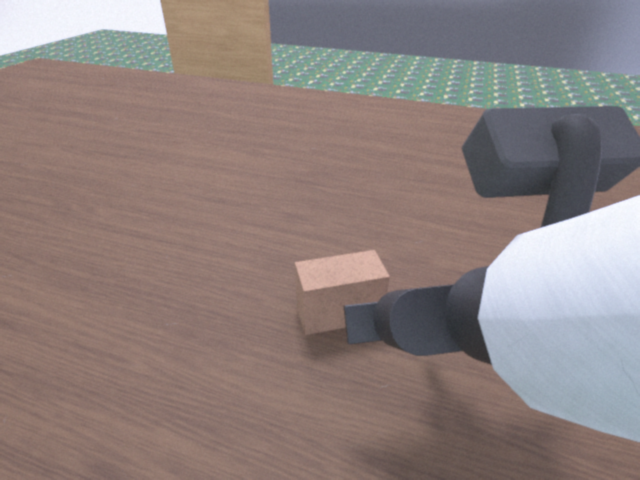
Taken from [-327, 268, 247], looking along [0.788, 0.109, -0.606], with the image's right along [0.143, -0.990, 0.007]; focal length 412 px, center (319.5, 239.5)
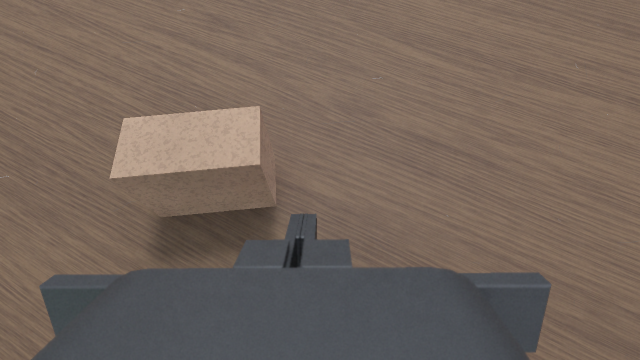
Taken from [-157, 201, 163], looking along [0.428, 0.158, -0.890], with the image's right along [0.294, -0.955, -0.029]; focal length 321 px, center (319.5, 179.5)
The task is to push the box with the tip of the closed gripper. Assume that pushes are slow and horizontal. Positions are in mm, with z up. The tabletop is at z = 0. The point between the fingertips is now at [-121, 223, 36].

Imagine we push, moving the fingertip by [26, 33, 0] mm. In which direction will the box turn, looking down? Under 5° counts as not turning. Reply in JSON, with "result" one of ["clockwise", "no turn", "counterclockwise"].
{"result": "counterclockwise"}
